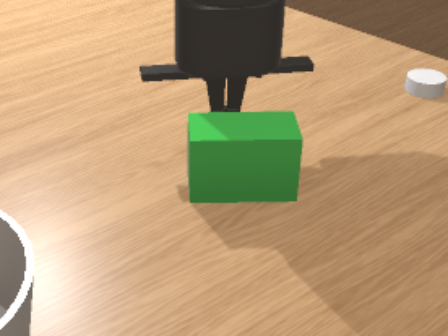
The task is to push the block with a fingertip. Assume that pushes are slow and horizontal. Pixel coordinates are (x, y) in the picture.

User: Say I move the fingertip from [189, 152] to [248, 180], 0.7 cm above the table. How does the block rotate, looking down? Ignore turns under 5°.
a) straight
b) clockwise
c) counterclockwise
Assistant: c
